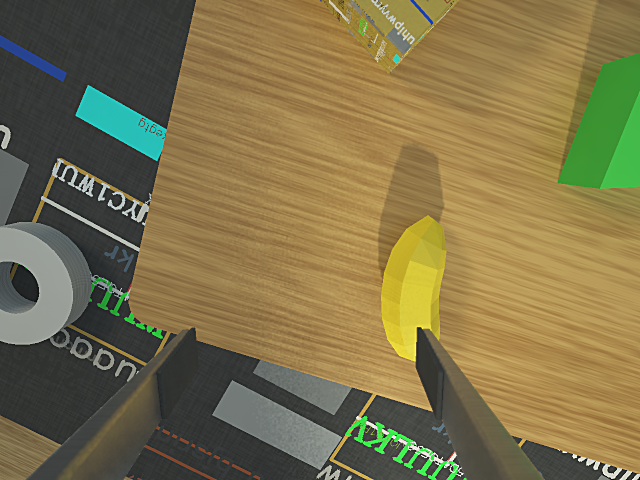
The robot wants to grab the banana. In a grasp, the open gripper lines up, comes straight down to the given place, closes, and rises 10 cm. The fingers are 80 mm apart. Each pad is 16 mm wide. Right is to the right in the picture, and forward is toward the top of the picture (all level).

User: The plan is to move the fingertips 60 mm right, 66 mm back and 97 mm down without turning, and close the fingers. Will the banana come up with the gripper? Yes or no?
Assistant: No

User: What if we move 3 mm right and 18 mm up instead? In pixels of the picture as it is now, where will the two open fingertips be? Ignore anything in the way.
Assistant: [188, 373] and [435, 372]

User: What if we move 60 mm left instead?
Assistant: [37, 345] and [251, 344]

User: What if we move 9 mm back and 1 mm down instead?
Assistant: [199, 368] and [414, 368]

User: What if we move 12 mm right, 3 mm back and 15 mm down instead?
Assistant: [239, 337] and [438, 336]

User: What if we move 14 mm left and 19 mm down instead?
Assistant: [179, 326] and [373, 325]

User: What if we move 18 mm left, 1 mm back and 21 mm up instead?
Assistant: [121, 379] and [372, 379]

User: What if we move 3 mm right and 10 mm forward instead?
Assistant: [204, 323] and [426, 322]

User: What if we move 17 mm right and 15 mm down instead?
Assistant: [250, 330] and [450, 329]
